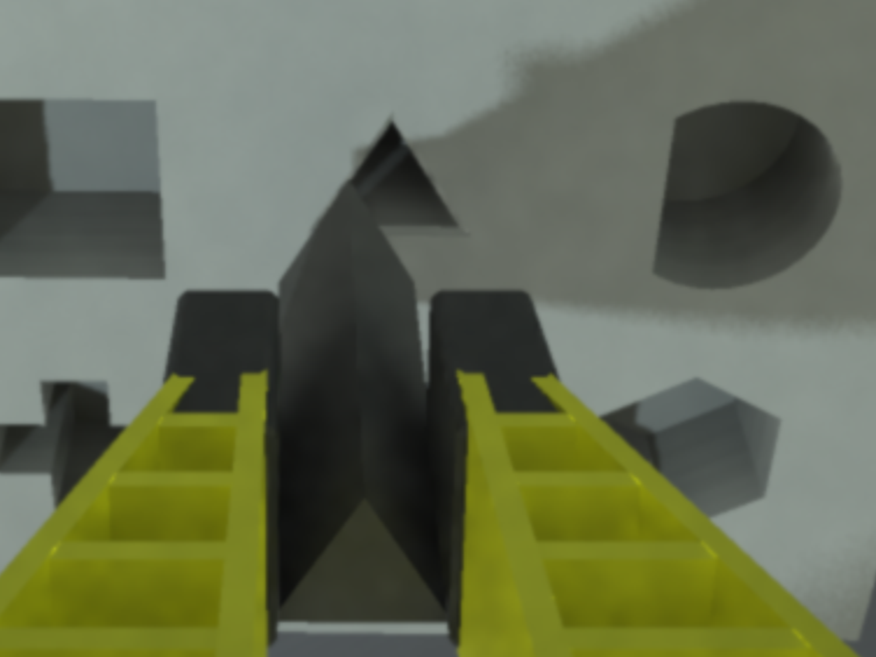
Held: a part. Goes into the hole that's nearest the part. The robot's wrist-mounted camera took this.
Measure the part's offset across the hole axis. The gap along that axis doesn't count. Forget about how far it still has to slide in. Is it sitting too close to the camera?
No

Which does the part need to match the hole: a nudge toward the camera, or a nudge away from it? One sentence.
It needs a nudge toward the camera.

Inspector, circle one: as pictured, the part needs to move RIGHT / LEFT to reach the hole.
Right

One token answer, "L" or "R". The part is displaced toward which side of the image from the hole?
L

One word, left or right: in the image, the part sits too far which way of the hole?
left

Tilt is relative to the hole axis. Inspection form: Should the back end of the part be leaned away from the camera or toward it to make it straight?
The back end should be leaned 4° away from the camera.

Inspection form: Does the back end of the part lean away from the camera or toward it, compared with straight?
The back end leans 4° toward the camera.

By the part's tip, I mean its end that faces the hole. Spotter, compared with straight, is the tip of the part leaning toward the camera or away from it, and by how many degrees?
Away from the camera, 4°
